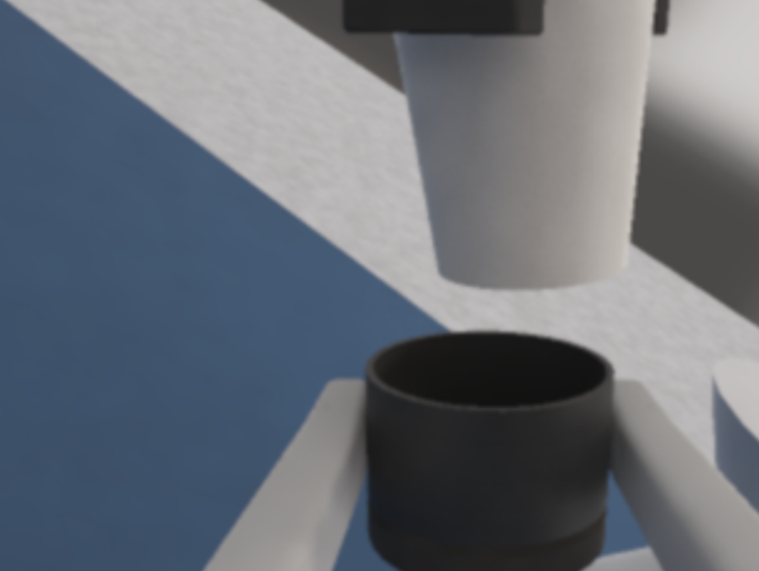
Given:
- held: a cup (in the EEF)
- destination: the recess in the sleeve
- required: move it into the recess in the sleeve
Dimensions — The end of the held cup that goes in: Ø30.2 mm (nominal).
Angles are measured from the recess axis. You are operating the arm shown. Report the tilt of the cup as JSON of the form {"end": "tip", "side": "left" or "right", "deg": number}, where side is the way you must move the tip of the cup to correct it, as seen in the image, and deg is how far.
{"end": "tip", "side": "left", "deg": 4.0}
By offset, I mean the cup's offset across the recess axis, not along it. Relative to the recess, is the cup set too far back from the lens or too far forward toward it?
Too far back from the lens, 5 mm.
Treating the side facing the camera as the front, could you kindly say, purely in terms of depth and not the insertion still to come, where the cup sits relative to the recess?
Behind it
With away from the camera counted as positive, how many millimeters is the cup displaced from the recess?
5 mm
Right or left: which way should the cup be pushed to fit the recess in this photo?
It should be pushed to the left.
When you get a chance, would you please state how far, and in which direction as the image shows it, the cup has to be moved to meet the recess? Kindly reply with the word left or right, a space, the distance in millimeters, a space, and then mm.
left 6 mm
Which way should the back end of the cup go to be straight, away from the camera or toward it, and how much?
Away from the camera, 1.8 degrees.
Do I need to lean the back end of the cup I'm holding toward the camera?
No.
